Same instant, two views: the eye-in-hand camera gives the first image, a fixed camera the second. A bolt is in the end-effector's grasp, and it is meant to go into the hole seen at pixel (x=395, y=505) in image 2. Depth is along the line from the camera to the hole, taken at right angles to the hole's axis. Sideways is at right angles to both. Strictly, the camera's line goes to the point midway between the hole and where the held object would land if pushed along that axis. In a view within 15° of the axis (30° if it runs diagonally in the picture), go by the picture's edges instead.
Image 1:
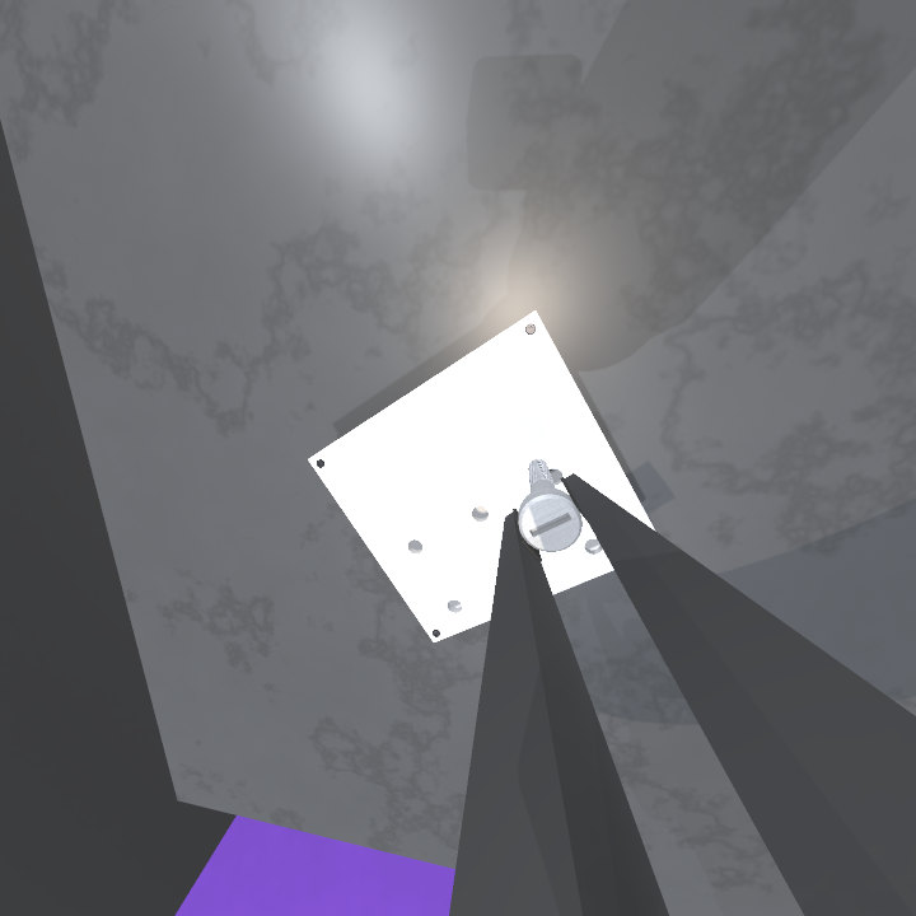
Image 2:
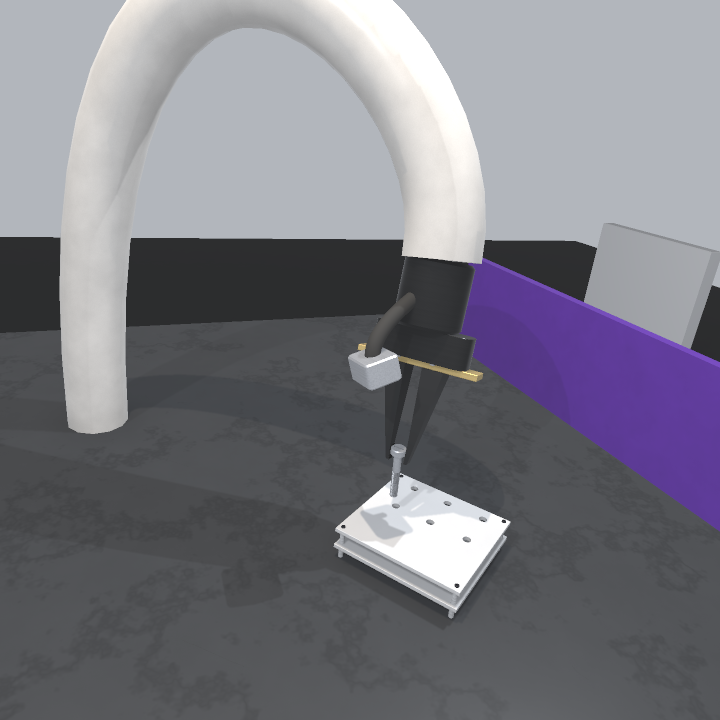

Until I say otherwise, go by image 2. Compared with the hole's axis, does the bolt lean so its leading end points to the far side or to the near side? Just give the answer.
far side
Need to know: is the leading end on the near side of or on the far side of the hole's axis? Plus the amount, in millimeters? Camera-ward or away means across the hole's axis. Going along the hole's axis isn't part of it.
near side, 13.6 mm
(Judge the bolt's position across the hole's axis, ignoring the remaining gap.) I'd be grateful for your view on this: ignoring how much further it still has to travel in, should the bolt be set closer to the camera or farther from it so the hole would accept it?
farther
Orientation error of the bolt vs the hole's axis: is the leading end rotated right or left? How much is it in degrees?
right, 1.1 deg
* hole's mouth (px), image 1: [553, 477]
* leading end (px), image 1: [538, 467]
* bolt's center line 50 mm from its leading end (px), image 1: [548, 515]
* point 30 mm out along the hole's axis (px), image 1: [562, 501]
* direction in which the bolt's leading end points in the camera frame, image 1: [0.18, -0.22, 0.96]
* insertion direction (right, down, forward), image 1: [0.16, -0.25, 0.96]
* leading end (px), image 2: [393, 495]
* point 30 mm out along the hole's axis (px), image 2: [399, 481]
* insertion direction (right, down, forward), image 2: [-0.09, 0.92, 0.39]
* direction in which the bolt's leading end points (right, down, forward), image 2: [-0.07, 0.91, 0.42]
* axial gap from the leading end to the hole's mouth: 22.3 mm
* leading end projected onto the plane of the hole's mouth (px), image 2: [390, 513]
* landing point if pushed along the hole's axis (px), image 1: [534, 454]
